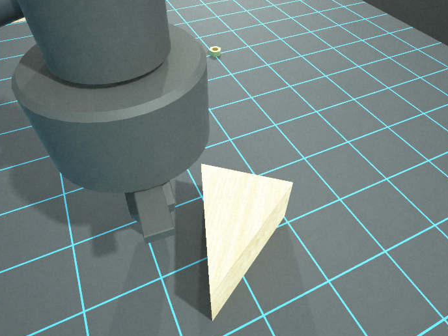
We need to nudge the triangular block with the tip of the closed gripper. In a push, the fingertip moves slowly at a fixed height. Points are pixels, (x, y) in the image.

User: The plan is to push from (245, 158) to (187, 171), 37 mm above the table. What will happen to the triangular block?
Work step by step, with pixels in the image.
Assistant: In the image, it goes mostly left.
The center of mass is at (235, 223). Projected to the push's height, it's at (236, 210).
The push's line passes above the center of mass.
Pushing left, above the center of mass, turns it counterclockwise.
Answer: It slides, and turns counterclockwise by about 20° (seen from above).
